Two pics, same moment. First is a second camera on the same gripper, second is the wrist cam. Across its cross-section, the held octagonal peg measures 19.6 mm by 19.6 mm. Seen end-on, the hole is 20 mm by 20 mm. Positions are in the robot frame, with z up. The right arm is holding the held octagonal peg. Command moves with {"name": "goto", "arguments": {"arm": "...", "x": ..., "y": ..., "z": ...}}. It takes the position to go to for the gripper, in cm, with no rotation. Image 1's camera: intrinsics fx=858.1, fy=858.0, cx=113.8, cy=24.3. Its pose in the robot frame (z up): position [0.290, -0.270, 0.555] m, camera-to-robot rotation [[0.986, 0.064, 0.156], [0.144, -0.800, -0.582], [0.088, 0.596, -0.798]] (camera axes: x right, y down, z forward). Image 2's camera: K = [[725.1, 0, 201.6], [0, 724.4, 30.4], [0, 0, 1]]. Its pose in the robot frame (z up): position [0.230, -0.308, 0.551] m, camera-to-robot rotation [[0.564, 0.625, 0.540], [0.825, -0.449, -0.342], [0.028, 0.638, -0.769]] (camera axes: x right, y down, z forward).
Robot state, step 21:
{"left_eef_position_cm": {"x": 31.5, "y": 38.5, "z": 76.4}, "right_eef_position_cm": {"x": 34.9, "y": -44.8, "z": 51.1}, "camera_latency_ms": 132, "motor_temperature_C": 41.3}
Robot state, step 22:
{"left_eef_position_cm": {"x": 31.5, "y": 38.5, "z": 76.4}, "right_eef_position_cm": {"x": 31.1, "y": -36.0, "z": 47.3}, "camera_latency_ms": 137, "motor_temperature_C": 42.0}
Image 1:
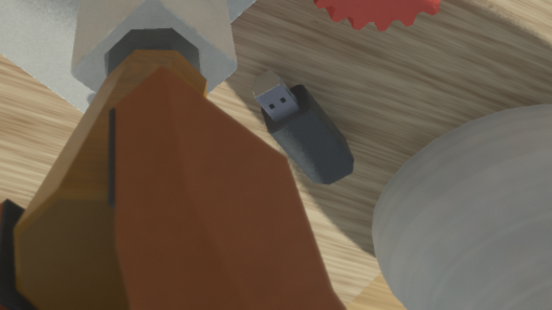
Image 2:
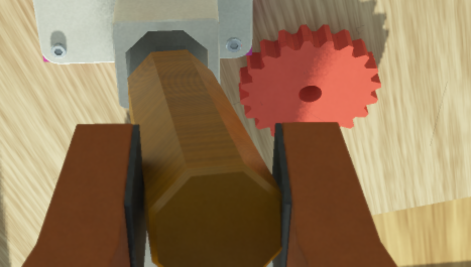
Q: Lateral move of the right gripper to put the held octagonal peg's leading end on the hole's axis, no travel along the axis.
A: {"name": "goto", "arguments": {"arm": "right", "x": 31.1, "y": -36.1, "z": 47.3}}
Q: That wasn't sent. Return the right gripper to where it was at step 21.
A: {"name": "goto", "arguments": {"arm": "right", "x": 34.9, "y": -44.8, "z": 51.1}}
